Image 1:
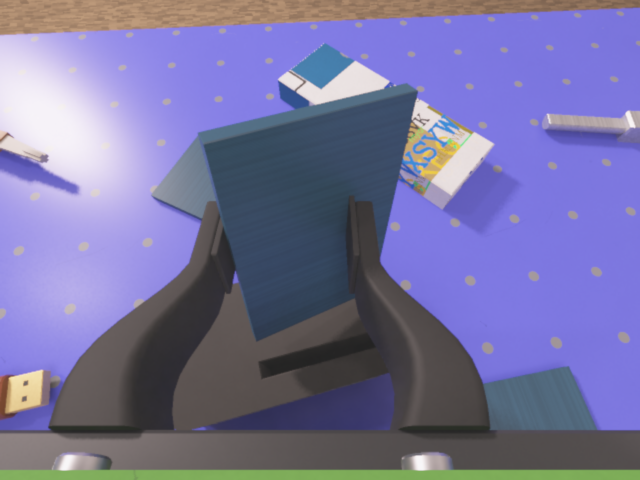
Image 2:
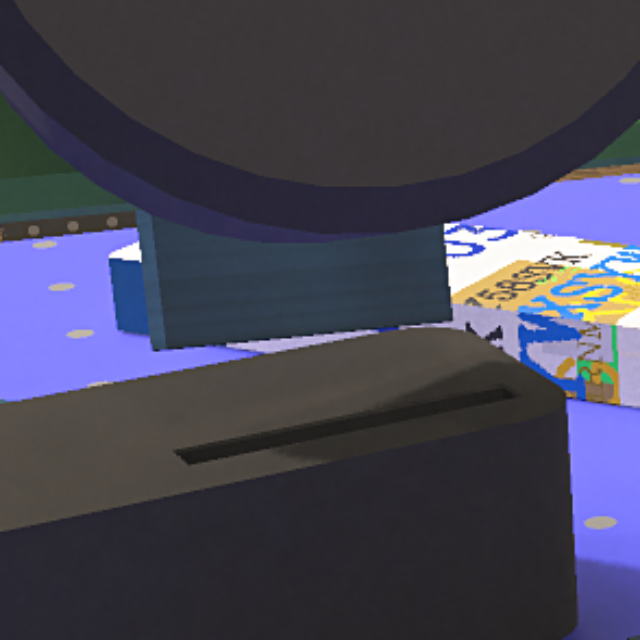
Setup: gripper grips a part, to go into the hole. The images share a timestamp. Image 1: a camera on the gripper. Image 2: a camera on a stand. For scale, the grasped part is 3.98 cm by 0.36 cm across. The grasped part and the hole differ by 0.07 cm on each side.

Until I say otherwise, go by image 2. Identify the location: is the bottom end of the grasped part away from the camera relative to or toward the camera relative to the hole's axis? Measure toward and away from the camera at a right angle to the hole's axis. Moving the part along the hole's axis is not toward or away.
away
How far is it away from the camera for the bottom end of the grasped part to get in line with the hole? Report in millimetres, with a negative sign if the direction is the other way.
-11
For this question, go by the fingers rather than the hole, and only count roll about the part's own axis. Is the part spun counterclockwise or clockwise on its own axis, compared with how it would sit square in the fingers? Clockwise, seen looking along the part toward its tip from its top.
counterclockwise
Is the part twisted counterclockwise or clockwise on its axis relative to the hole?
counterclockwise
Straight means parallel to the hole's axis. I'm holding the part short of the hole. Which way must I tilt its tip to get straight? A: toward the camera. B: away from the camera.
B
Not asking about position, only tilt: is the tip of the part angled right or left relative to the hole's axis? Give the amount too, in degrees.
1° right
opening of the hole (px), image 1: (325, 352)
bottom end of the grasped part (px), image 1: (315, 310)
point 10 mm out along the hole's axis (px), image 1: (326, 348)
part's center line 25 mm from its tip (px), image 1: (315, 260)
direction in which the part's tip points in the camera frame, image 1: [-0.01, 0.66, 0.75]
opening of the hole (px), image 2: (352, 422)
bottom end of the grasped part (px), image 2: (308, 335)
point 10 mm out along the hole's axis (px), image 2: (345, 342)
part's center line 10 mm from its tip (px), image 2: (299, 253)
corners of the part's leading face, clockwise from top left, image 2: (151, 351), (437, 322), (453, 321), (166, 350)
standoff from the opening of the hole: 7 mm
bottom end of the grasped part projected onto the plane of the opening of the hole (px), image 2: (313, 393)
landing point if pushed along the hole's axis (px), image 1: (315, 315)
